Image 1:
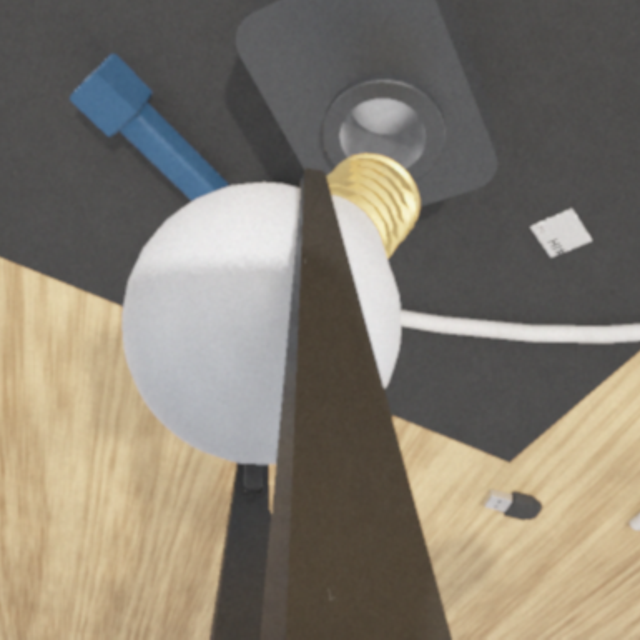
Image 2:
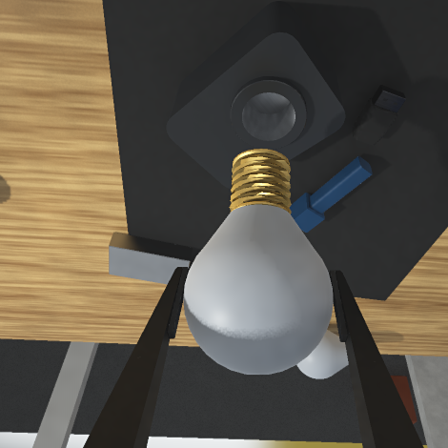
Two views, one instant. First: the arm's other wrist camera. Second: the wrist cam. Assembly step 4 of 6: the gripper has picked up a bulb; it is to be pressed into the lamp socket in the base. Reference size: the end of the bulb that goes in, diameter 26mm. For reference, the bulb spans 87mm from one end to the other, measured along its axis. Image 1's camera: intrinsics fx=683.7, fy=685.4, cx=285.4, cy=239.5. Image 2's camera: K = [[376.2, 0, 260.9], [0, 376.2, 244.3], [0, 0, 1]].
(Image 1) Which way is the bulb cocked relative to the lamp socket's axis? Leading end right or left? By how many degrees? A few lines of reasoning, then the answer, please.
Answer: Leading end at [376, 195]
50 mm back along its center line: [284, 296]
If it were straight, that would be at [360, 327]
The difference has a component of 79.4 px left
At about 4.66 px/mm, that's 79.4 / 4.66 = 17.0 mm
Its back end leans asin(17.0 / 50) = 20° that way, so its leading end points right
Final answer: right, 20 degrees

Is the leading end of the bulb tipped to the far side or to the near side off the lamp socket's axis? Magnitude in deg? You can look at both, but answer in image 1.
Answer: far side, 4 degrees

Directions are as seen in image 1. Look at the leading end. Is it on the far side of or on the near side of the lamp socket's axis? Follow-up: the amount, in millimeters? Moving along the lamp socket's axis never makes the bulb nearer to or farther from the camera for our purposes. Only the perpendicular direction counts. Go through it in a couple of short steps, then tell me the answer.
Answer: Image 1: leading end at [376, 195], lamp socket at [382, 137]
Image 2: leading end at [261, 164], lamp socket at [268, 118]
Let g be the gap along the axis, d the offset away from image 1's camera, and s the offset to the right in image 1
s ≈ 0.3 mm
In image 1 it looks 15.3 mm out along the axis: 0.49 g + 0.87 d = 15.3
In image 2 it looks 19.1 mm out along the axis: 0.52 g - 0.13 d - 0.85 s = 19.1
Solving: g = 36.5 mm, d = -3.0 mm
Final answer: near side, 3.0 mm
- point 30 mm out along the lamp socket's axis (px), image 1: [375, 191]
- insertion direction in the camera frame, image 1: [0.17, -0.61, 0.77]
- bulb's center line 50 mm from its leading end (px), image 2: [258, 274]
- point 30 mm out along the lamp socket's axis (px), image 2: [268, 154]
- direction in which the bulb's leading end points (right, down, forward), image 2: [0.02, -0.94, 0.34]
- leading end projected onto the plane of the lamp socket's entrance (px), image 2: [262, 118]
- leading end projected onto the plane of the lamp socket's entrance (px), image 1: [384, 129]

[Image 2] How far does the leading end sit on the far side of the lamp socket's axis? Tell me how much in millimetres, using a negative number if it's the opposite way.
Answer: +0.2

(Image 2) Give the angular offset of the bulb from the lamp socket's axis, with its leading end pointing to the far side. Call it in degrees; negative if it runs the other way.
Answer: -20

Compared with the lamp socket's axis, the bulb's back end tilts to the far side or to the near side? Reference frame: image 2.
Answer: far side
